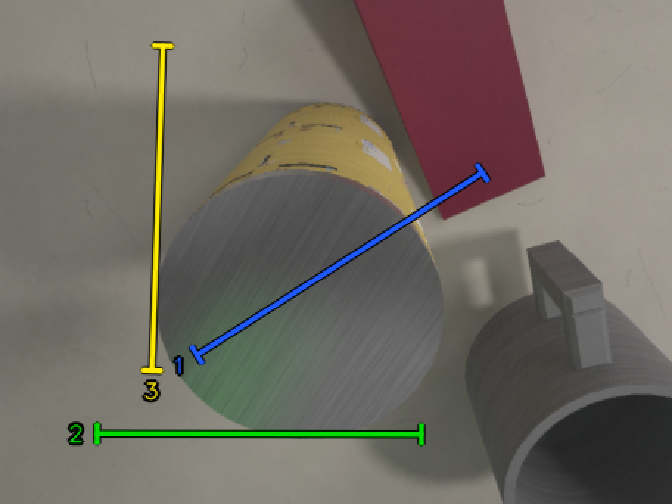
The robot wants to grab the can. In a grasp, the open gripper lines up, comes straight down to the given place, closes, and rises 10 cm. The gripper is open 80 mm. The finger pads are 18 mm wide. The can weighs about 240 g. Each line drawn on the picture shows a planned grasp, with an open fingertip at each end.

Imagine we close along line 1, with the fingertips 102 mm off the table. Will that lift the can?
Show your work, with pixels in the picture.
Open fingertips: (197, 355) and (482, 172)
Way in: clear.
The fingers overlap it by 32 mm from their tips.
Width at the pads: 52 mm
Once gripped, the pads press on it head-on.
Weight: about 240 g
Center of mass: (319, 222), 4 mm horizontally from the middle of where it's gripped
The pads can hold that.
Answer: Yes
